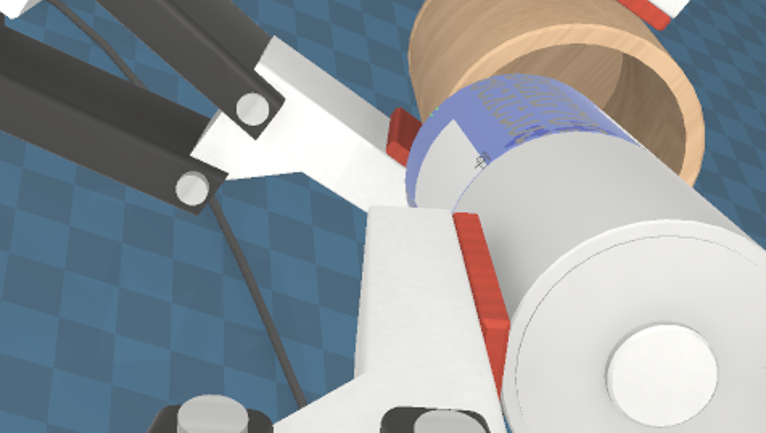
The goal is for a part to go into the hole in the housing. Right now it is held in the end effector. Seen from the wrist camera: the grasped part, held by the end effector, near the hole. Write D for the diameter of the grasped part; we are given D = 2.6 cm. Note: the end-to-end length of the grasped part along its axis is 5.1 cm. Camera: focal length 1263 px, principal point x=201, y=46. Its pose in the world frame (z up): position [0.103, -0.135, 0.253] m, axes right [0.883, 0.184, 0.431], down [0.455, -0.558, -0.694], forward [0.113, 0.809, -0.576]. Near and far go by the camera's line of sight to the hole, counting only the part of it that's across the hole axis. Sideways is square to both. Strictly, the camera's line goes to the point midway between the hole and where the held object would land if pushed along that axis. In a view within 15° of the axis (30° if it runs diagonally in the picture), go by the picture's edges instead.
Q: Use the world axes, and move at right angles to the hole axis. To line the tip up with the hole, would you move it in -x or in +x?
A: +x

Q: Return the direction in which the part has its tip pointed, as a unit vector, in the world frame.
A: [0.01, 0.91, -0.41]

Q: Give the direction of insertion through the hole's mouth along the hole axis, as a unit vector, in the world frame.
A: [0.00, 0.96, -0.27]

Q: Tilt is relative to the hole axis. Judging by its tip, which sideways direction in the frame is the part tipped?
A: Left

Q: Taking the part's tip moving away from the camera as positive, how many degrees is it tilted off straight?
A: 6°
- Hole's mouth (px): x=568, y=150
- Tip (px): x=512, y=177
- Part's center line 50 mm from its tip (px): x=658, y=371
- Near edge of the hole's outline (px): x=526, y=53
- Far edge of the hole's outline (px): x=608, y=242
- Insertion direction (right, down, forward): [0.06, -0.35, 0.94]
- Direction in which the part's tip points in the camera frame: [0.00, -0.22, 0.98]
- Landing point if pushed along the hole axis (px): x=506, y=161
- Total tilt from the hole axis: 9°
